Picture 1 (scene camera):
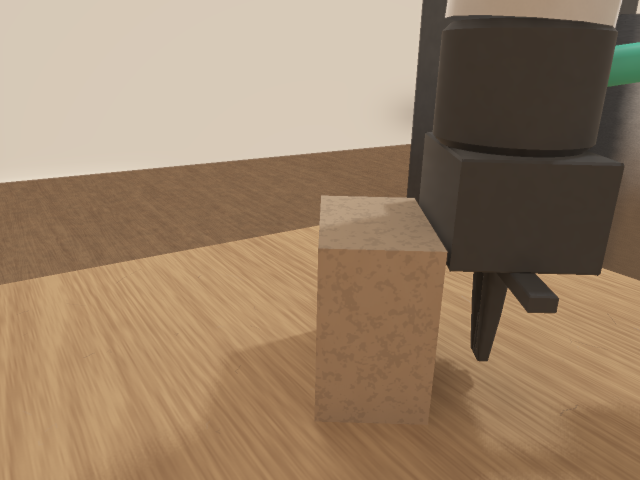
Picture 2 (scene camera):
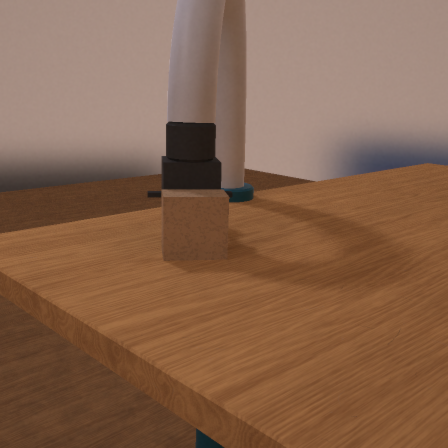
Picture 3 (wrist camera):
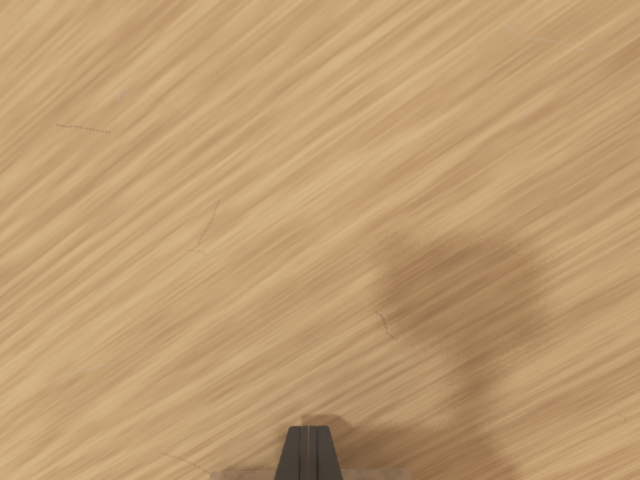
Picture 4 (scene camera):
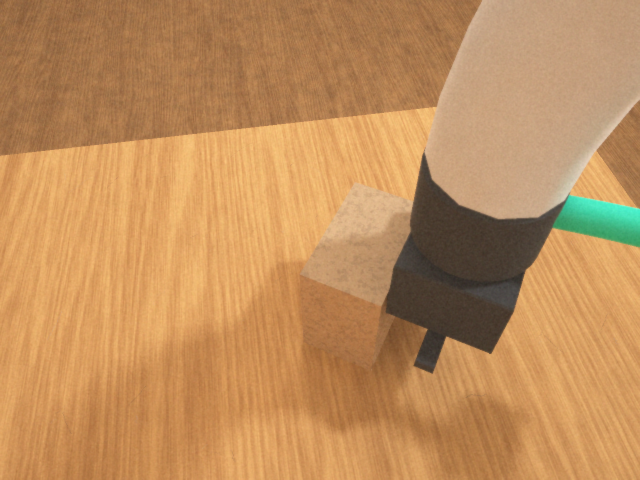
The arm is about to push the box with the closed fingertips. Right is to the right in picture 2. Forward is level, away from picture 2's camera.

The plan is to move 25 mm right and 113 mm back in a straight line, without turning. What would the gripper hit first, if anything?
The box
